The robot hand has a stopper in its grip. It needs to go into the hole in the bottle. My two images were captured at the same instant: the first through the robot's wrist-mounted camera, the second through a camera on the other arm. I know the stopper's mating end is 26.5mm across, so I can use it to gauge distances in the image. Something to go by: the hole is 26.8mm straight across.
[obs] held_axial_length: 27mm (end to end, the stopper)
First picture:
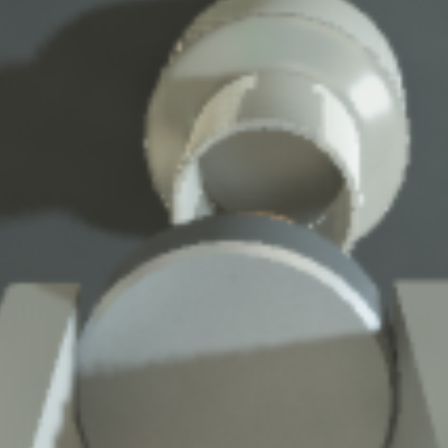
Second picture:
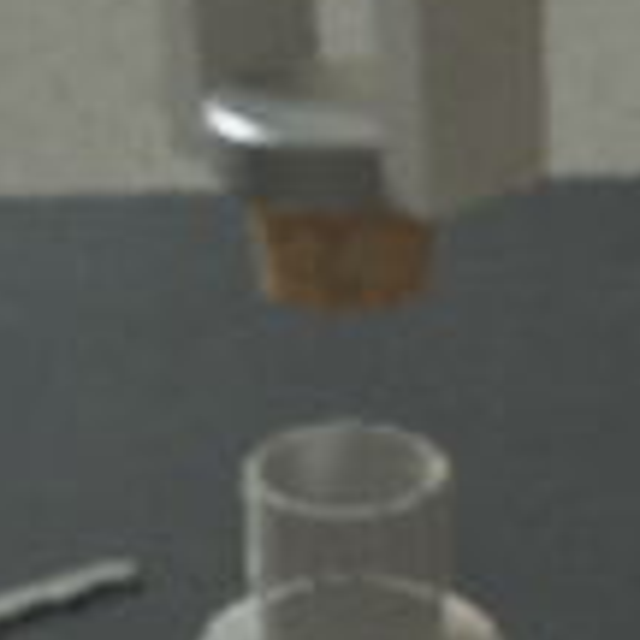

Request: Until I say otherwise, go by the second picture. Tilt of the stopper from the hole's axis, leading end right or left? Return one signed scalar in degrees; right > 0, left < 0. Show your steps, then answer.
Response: Leading end at (344, 281)
20 mm back along its center line: (343, 144)
If it were straight, that would be at (342, 144)
The difference has a component of 0.9 px right
At about 7.37 px/mm, that's 0.9 / 7.37 = 0.1 mm
Its back end leans asin(0.1 / 20) = 0° that way
Answer: 0

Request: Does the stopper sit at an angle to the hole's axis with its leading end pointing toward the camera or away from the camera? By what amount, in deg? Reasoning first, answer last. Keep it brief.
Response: If it were straight, the stopper would be seen about 68° from end-on
It's seen about 68° from end-on
Its back end leans 68 - 68 = 0°
Answer: 0°

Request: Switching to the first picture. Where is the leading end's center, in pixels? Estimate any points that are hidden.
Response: (251, 293)

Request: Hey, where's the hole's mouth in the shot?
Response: (265, 210)

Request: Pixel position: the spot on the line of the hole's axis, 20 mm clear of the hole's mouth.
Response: (256, 265)

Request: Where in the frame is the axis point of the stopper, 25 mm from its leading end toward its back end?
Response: (235, 392)

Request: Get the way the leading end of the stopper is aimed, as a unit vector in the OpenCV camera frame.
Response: [0.02, -0.21, 0.98]

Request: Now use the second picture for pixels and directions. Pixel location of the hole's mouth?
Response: (347, 467)

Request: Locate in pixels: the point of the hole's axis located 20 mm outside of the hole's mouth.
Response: (345, 341)

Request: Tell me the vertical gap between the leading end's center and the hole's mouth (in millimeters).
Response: 29.0 mm

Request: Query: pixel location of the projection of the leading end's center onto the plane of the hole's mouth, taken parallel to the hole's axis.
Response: (347, 467)

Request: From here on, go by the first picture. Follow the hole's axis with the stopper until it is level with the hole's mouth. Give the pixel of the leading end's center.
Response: (265, 210)
